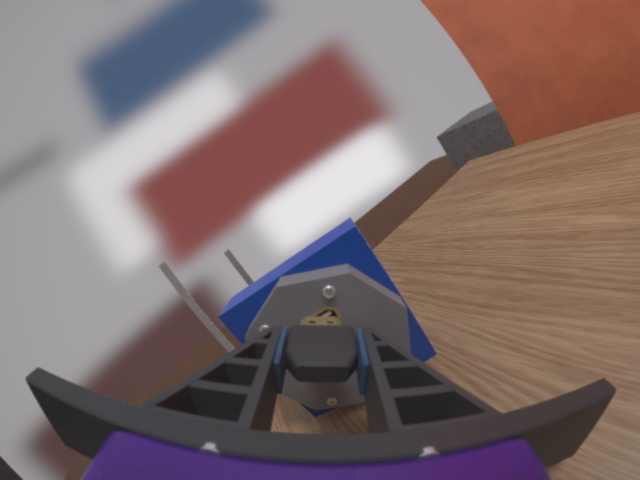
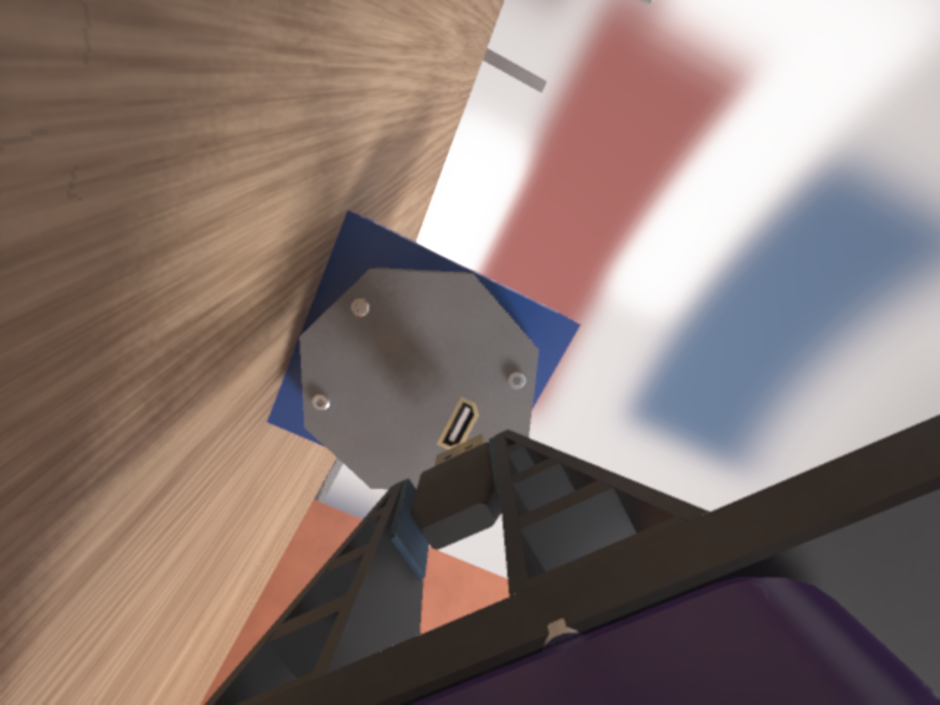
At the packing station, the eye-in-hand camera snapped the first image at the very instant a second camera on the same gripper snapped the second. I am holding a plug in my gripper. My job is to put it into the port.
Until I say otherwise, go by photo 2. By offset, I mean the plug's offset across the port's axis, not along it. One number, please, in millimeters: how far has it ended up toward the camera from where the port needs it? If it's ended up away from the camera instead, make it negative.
-4 mm
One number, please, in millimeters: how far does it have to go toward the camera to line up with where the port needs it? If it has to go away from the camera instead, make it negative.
+4 mm
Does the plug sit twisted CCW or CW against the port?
It sits twisted 36° CW.
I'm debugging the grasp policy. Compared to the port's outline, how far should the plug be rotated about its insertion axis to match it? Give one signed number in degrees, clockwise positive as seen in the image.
-36°
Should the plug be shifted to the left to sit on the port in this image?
Yes
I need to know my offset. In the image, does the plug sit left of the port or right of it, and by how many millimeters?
Right of it, 1 mm
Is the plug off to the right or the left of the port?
It's off to the right.
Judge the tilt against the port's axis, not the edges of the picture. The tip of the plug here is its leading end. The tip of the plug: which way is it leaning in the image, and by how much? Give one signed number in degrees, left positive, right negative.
-2°
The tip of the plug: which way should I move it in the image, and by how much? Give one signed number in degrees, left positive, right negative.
2°
